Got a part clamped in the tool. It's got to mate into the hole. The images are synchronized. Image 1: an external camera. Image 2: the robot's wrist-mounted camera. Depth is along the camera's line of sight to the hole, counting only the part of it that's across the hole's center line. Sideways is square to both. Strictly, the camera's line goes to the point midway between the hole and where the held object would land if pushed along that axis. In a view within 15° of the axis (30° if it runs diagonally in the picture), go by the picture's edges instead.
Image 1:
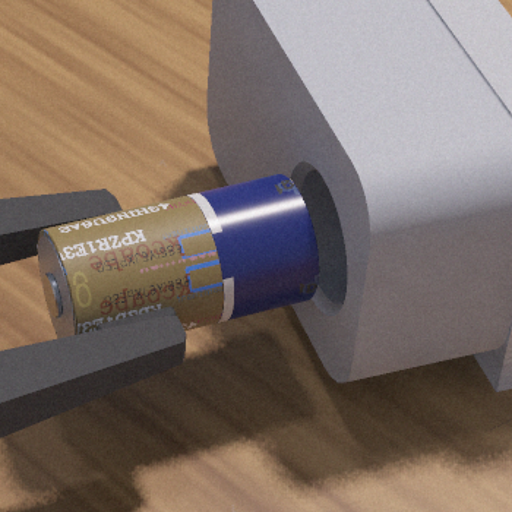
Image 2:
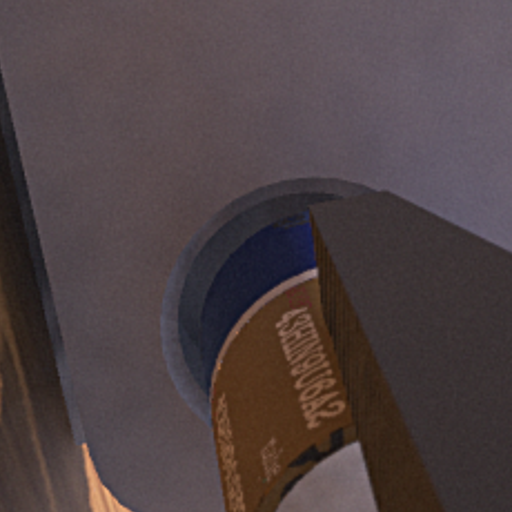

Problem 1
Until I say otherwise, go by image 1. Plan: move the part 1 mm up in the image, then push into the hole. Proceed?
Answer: No. That move goes the wrong way. Shift the part 1 mm down in the image. Then guide it straight in.
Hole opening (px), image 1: (316, 239)
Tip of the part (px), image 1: (294, 237)
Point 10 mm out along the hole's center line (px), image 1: (269, 249)
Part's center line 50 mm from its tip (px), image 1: (56, 294)
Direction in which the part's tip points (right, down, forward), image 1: [0.95, -0.24, 0.18]
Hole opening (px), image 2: (305, 323)
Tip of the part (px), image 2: (322, 328)
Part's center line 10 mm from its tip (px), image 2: (336, 364)
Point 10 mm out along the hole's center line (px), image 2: (318, 353)
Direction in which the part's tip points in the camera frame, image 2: [0.03, -0.46, 0.89]
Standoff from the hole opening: 5 mm
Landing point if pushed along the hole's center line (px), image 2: (316, 315)
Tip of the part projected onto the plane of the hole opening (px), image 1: (315, 232)
